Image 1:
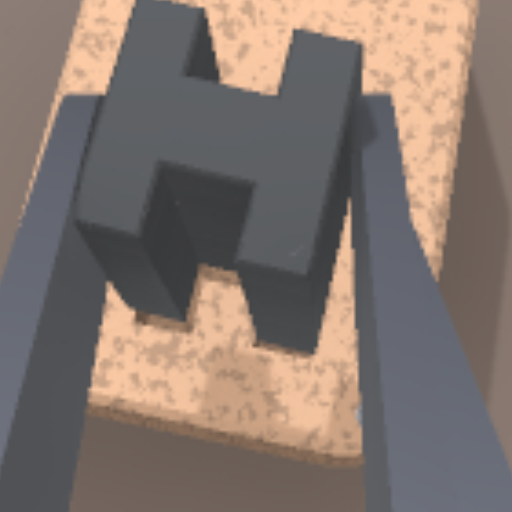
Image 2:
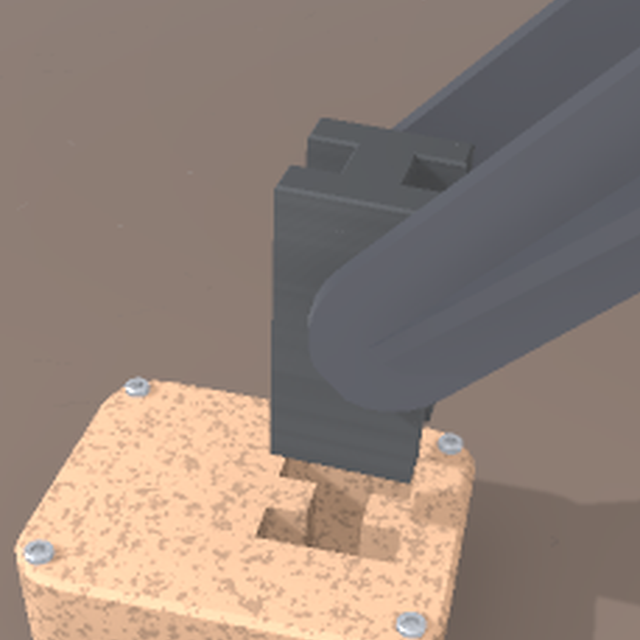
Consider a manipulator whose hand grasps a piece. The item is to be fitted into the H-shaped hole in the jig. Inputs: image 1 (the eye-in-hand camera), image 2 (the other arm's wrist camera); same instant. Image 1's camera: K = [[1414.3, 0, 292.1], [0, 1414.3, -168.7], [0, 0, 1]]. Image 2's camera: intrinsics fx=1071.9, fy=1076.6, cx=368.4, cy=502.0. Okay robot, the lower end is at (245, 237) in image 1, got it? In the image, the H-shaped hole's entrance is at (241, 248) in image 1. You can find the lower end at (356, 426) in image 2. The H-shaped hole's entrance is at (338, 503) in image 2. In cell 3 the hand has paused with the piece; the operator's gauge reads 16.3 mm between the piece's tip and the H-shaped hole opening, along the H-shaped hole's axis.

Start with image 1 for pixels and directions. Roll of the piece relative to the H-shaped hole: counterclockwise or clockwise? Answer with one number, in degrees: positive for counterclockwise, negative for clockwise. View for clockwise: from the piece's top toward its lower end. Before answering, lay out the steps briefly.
Across its lower end, its midline runs from (159, 216) to (333, 258)
Matched to the H-shaped hole, that would run from (158, 219) to (334, 254)
So it's rolled about 2° clockwise
Final answer: -2
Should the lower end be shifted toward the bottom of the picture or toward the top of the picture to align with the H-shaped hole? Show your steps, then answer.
Lower end at (245, 237), H-shaped hole at (241, 248)
Gap along the axis ≈ 16.3 mm
Pushed straight in, it lands at (250, 264)
Its miss has a component of 15.3 px toward the bottom of the picture
Scale that way ≈ 7.64 px/mm
Offset = 15.3 / 7.64 = 2.0 mm
Final answer: up
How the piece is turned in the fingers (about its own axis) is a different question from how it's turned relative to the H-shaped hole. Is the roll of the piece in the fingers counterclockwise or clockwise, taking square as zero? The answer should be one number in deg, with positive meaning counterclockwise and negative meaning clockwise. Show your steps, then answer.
Across its lower end, its midline runs from (159, 216) to (333, 258)
Square in the fingers, that would run from (155, 237) to (335, 236)
So it's rolled about 14° clockwise
Final answer: -14
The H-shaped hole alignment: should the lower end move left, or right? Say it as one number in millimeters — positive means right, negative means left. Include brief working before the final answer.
Lower end at (245, 237), H-shaped hole at (241, 248)
Gap along the axis ≈ 16.3 mm
Pushed straight in, it lands at (250, 264)
Its miss has a component of 9.1 px right
Scale that way ≈ 7.46 px/mm
Offset = 9.1 / 7.46 = 1.2 mm
Final answer: -1.2
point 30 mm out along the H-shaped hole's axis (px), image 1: (230, 193)
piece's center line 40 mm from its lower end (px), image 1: (223, 148)
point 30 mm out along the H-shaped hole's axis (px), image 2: (349, 362)
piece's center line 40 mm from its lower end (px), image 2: (375, 207)
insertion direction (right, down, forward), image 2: [-0.07, 0.73, 0.67]
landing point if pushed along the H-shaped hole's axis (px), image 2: (350, 499)
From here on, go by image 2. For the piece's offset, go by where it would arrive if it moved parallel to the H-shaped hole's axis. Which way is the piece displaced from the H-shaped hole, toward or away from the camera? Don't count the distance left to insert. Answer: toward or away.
away
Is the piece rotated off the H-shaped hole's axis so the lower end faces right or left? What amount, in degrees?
0°
